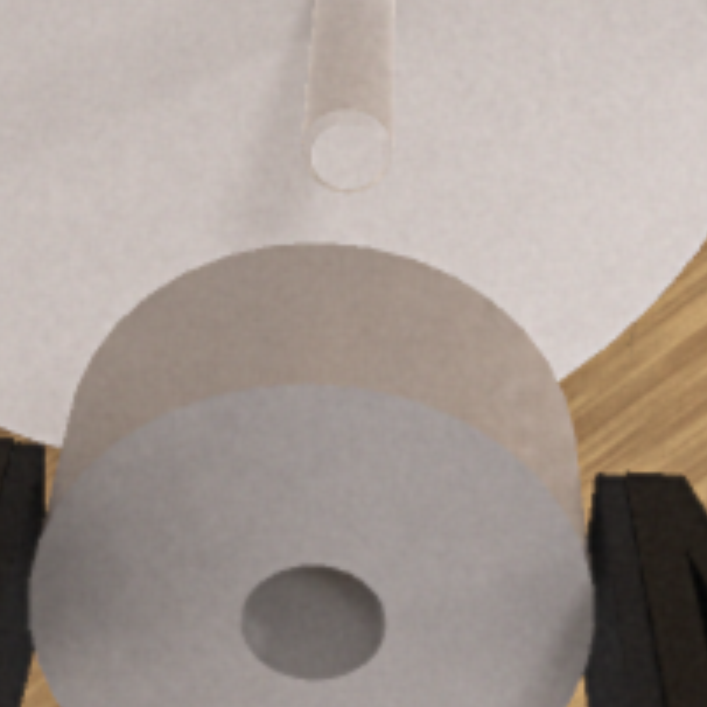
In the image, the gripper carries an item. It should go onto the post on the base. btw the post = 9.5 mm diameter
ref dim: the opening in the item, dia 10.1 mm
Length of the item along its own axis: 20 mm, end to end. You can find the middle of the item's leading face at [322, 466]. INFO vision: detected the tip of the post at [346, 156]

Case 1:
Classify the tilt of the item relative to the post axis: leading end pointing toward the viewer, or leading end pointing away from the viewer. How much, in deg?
0.0°
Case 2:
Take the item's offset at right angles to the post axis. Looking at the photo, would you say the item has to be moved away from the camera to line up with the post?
Yes
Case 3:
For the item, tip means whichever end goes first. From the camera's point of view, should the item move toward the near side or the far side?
Toward the far side.
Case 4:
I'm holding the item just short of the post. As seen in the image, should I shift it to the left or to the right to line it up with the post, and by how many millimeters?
To the right, 0.6 mm
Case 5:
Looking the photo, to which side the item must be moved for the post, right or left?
Right
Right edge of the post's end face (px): [382, 159]
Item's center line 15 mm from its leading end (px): [316, 582]
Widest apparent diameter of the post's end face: 71 px
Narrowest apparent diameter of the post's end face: 64 px
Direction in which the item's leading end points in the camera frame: [-0.04, -0.55, 0.83]
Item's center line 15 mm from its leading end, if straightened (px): [316, 582]
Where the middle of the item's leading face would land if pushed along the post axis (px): [342, 121]
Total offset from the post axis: 0.40 cm
